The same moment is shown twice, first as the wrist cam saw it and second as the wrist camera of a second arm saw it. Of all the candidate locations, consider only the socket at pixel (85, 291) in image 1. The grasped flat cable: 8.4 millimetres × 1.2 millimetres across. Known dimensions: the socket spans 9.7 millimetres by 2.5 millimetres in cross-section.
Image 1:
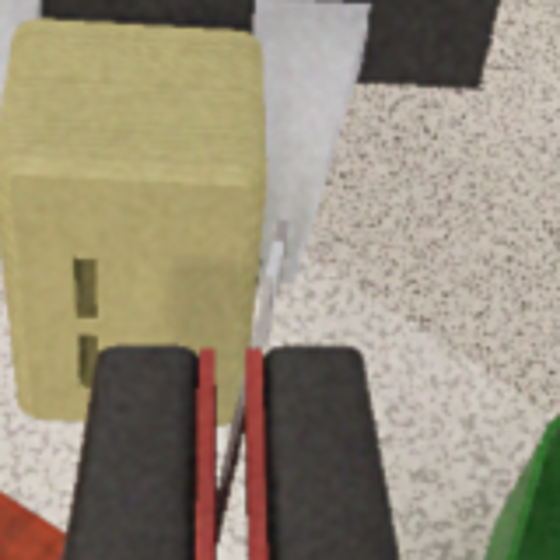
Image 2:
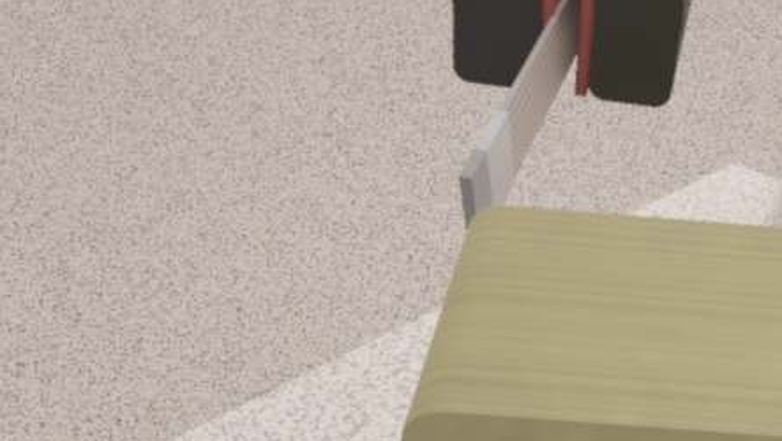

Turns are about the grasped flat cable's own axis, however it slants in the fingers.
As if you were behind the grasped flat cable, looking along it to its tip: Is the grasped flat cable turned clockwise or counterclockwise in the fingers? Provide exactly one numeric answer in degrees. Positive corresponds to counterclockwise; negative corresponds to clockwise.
-5.4
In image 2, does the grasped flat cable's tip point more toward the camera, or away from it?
toward
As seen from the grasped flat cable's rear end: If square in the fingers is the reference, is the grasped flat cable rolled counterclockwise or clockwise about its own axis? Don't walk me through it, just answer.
clockwise
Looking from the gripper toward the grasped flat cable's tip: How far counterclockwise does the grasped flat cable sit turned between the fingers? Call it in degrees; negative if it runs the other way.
-5.4
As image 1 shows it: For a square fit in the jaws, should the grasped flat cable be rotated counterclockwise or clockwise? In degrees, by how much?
counterclockwise, 5.4°
